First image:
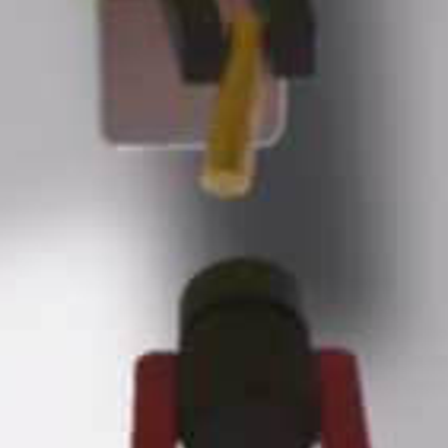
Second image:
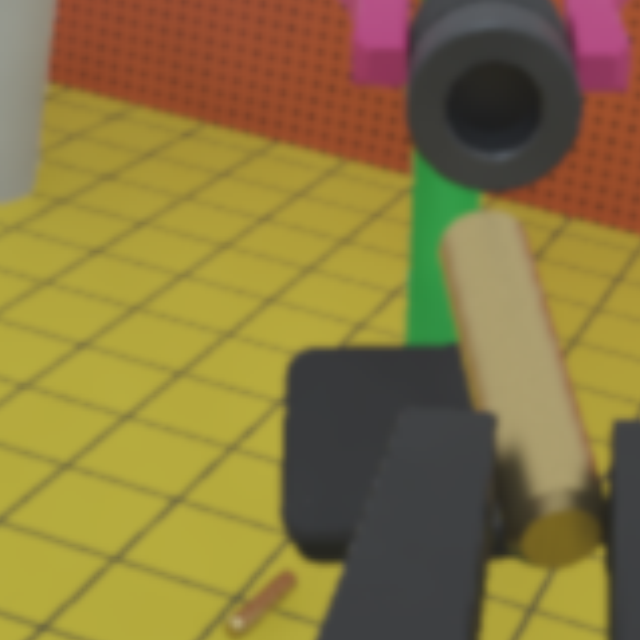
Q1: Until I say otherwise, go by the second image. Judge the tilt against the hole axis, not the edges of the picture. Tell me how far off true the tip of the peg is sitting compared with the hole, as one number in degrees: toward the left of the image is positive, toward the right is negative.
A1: 6°
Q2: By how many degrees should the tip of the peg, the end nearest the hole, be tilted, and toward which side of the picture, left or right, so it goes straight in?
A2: 6° to the right
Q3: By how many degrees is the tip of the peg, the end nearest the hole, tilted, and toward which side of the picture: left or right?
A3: 6° to the left
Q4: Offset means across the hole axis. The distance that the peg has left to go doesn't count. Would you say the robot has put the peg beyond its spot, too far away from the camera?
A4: Yes
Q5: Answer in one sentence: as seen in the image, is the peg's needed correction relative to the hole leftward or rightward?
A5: Its needed correction is rightward.
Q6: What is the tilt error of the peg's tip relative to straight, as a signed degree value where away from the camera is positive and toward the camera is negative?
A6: -15°
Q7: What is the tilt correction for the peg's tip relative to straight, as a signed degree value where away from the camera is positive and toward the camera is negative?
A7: +15°
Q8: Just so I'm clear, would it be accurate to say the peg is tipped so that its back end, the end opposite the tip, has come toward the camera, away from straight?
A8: No
